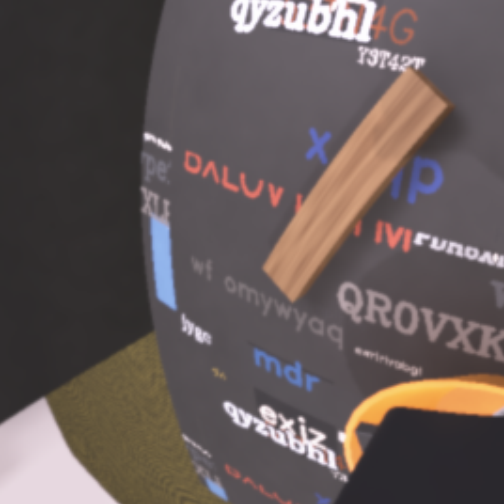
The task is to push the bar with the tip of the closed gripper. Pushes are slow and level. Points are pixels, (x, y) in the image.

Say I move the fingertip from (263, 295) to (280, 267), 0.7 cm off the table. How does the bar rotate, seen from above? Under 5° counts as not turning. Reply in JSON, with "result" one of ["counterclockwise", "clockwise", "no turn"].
{"result": "no turn"}
